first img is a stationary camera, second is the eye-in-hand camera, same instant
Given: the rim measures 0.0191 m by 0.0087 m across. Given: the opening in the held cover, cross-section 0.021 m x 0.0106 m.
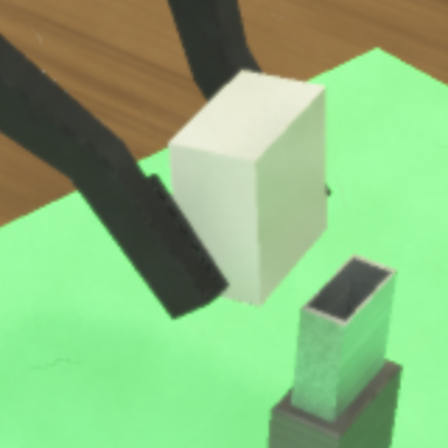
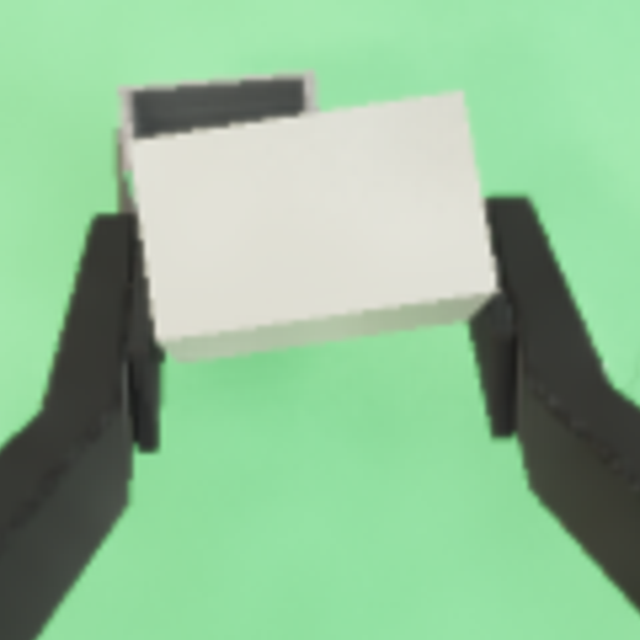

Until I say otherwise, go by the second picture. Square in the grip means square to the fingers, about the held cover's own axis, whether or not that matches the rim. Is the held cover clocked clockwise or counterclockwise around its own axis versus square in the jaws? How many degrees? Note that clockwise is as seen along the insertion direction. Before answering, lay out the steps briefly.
Across its lower end, its midline runs from (167, 279) to (451, 237)
Square in the fingers, that would run from (166, 264) to (452, 251)
So it's rolled about 6° counterclockwise
Answer: counterclockwise, 6°
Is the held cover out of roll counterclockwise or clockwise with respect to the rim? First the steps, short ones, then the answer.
Across its lower end, its midline runs from (167, 279) to (451, 237)
Matched to the rim, that would run from (166, 269) to (452, 247)
So it's rolled about 4° counterclockwise
Answer: counterclockwise
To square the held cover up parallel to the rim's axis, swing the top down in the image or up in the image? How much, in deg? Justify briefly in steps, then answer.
Lower end at (308, 258)
20 mm back along its center line: (310, 229)
If it were straight, that would be at (308, 202)
The difference has a component of 26.0 px down in the image
At about 12.03 px/mm, that's 26.0 / 12.03 = 2.2 mm
Its top leans asin(2.2 / 20) = 6° that way, so its lower end points up in the image
Answer: up, 6°
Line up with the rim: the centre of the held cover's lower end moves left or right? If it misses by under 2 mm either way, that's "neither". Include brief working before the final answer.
Lower end at (308, 258), rim at (219, 120)
Gap along the axis ≈ 4.6 mm
Pushed straight on, it lands at (309, 269)
Its miss has a component of 87.0 px right
Scale that way ≈ 10.58 px/mm
Offset = 87.0 / 10.58 = 8.2 mm
Answer: left
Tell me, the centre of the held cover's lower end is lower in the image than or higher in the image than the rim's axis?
lower
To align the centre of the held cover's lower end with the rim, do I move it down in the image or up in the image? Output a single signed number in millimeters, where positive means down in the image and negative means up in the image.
-14.7
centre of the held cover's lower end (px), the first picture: (254, 258)
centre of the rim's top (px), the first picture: (349, 288)
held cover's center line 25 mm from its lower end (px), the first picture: (248, 130)
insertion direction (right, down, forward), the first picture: [0.00, 0.73, 0.68]
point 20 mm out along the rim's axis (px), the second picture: (208, 52)
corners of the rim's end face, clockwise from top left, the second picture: (118, 86), (315, 69), (323, 156), (122, 172)
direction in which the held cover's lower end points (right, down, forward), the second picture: [0.07, 0.20, 0.98]
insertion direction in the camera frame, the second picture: [0.08, 0.30, 0.95]
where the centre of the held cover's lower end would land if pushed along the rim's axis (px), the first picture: (252, 280)
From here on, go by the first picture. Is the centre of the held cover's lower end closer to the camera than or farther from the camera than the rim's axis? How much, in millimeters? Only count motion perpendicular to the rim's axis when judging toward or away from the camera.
farther, 0.2 mm
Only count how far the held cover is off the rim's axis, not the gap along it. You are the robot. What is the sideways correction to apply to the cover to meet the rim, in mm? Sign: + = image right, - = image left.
+16.8 mm
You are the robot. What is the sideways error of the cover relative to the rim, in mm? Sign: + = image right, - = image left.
-16.8 mm
